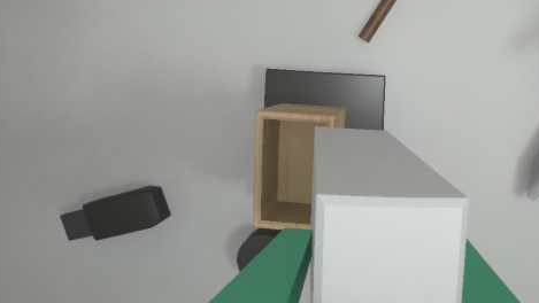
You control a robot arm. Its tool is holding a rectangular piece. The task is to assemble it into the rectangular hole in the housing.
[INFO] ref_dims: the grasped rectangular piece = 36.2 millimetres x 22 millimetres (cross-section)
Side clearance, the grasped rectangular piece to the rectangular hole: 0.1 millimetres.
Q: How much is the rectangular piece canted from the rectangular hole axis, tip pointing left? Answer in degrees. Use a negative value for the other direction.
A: 7

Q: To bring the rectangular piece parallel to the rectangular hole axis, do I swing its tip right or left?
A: Right

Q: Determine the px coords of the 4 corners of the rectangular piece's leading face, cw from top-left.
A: [318, 130], [382, 133], [376, 237], [314, 235]

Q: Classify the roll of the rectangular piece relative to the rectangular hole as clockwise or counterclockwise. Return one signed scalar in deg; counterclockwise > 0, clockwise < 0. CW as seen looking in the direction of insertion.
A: -1

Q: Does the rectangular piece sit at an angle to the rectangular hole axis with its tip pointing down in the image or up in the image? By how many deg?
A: Up, 1 deg

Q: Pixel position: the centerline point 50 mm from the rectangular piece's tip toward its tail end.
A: [361, 229]

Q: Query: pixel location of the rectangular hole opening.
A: [292, 173]

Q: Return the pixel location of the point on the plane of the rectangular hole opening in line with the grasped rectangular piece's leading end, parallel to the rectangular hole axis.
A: [351, 175]

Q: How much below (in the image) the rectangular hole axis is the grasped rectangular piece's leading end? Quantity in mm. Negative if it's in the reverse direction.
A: 0.1

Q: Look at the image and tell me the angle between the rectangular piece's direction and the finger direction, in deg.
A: 10 deg

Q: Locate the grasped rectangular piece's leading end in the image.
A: [347, 185]

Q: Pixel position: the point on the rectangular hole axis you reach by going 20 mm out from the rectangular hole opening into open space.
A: [282, 184]

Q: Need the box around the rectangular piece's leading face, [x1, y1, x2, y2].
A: [314, 130, 382, 237]
